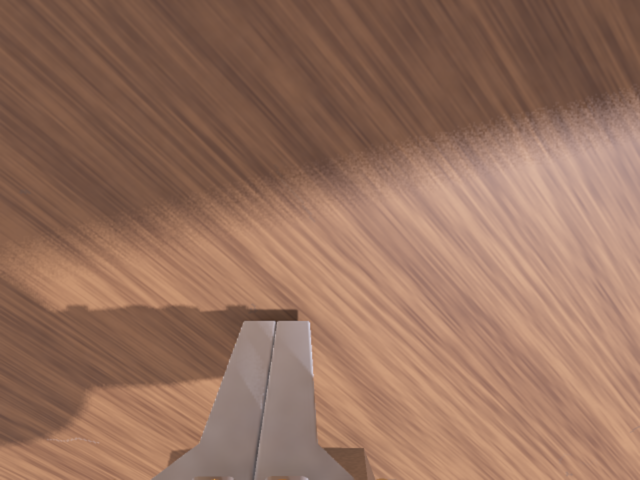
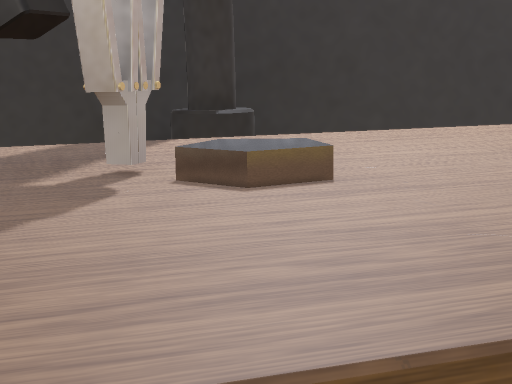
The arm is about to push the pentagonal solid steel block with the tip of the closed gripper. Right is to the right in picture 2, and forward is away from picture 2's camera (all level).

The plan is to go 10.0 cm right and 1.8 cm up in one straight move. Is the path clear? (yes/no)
no
